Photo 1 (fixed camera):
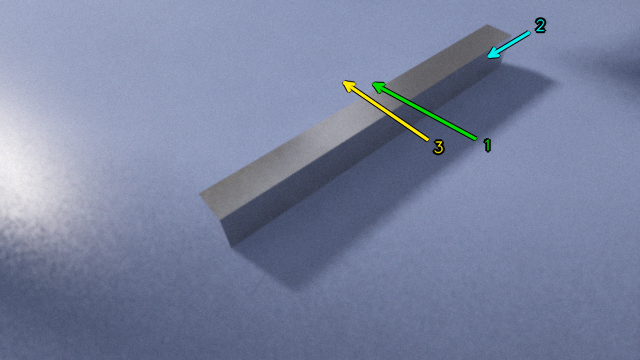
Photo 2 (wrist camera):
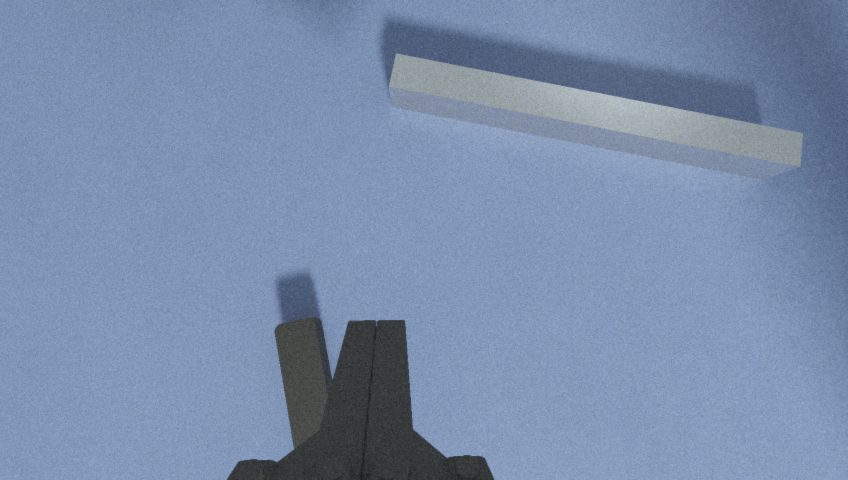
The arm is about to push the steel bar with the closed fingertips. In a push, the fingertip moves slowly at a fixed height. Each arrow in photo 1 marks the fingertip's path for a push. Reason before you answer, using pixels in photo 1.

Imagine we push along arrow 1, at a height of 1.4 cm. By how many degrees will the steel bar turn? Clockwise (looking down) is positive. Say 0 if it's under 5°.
Center of mass: (380, 117)
Path: (475, 138) to (374, 84)
Looking along the push, its line passes 2.0 cm right of the center of mass.
Pushing on the right turns it counterclockwise.
Answer: -25
